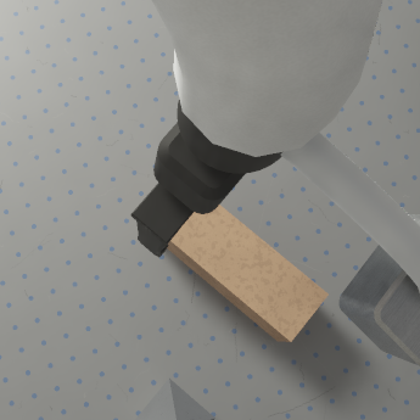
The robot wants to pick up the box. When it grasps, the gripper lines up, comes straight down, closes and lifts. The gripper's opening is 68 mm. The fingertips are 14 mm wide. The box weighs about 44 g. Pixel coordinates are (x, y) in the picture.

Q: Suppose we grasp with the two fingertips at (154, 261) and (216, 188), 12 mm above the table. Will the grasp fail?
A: No.
